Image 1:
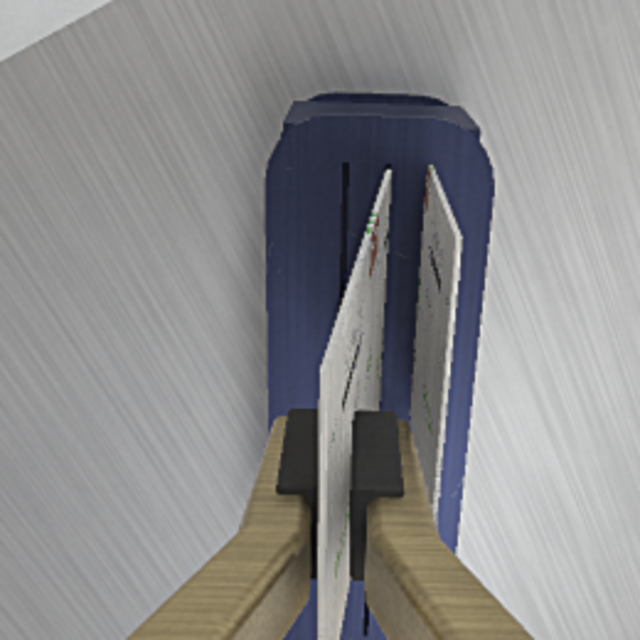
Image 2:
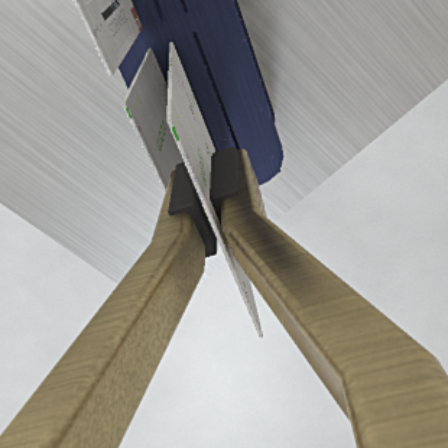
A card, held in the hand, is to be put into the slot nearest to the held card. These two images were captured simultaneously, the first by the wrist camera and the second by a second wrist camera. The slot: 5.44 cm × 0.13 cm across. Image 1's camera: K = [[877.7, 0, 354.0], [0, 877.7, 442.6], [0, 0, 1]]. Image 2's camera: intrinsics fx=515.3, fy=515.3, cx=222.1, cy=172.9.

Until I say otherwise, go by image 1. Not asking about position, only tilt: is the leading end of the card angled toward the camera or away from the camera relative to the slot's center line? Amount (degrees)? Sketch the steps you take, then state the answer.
Leading end at [382, 305]
50 mm back along its center line: [354, 427]
If it were straight, that would be at [391, 414]
The difference has a component of 10.1 px away from the camera
At about 5.84 px/mm, that's 10.1 / 5.84 = 1.7 mm
Its back end leans asin(1.7 / 50) = 2° that way, so its leading end points toward the camera
So: toward, 2°
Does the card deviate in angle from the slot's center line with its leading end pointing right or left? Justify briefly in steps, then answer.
Leading end at [382, 305]
50 mm back along its center line: [354, 427]
If it were straight, that would be at [391, 414]
The difference has a component of 37.6 px left
At about 6.53 px/mm, that's 37.6 / 6.53 = 5.8 mm
Its back end leans asin(5.8 / 50) = 7° that way, so its leading end points right
So: right
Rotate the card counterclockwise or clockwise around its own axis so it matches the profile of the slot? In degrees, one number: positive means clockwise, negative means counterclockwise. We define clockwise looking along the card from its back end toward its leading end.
0
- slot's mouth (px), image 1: [381, 300]
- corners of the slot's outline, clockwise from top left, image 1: [384, 169], [391, 169], [379, 415], [373, 415]
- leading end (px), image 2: [200, 115]
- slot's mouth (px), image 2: [200, 112]
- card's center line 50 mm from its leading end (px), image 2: [208, 170]
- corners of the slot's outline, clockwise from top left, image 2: [170, 43], [174, 42], [226, 172], [223, 174]
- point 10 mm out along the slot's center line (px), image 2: [199, 123]
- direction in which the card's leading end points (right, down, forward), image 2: [-0.09, -0.40, 0.91]
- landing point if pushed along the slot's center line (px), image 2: [200, 112]
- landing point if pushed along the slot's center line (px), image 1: [381, 301]
